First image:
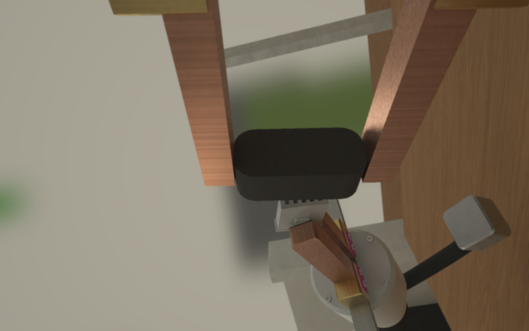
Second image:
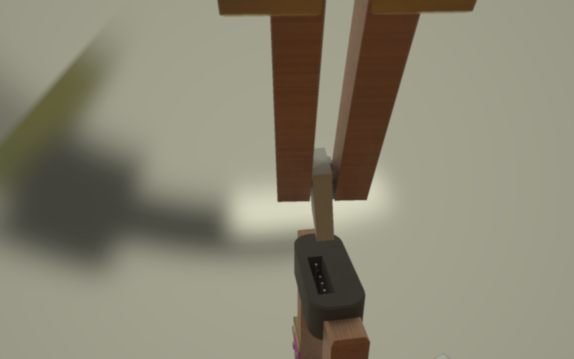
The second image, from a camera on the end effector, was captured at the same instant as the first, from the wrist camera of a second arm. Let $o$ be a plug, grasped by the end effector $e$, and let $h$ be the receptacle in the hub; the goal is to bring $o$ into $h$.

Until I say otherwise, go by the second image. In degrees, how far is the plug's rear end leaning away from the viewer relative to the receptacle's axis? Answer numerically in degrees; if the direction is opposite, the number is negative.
1

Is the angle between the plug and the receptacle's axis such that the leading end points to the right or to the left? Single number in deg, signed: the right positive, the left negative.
4

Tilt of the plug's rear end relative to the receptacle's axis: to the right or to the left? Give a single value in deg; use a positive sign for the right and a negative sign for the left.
-4

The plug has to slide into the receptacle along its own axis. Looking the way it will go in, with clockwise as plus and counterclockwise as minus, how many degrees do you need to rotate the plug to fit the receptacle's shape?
-7°

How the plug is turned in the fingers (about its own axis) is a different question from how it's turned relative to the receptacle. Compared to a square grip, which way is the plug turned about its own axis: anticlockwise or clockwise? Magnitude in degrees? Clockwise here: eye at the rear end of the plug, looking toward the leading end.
0°

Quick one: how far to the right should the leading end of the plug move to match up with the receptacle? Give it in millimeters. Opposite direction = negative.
-0.1
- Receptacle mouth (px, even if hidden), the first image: x=308, y=169
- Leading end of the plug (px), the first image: x=303, y=200
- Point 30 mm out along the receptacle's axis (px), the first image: x=302, y=204
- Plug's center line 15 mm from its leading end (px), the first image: x=300, y=213
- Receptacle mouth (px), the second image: x=320, y=274
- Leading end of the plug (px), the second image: x=322, y=224
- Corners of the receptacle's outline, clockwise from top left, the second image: x=306, y=257, x=322, y=255, x=335, y=292, x=318, y=294
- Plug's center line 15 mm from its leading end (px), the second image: x=320, y=191
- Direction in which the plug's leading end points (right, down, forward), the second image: [0.09, 0.90, 0.43]
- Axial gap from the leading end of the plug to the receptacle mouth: 25.8 mm
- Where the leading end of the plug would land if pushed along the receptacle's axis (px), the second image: x=320, y=274
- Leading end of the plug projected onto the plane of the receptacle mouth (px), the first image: x=308, y=169

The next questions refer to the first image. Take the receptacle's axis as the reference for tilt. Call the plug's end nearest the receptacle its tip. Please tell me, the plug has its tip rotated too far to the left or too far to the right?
Too far to the right.

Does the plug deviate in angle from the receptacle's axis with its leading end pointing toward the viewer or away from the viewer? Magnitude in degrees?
3° toward

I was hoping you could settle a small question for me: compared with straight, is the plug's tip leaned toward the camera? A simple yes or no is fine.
Yes
